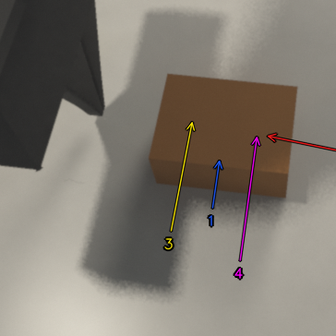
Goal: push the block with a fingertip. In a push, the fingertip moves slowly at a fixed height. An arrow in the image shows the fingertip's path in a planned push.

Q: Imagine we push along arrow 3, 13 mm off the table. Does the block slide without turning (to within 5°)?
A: No
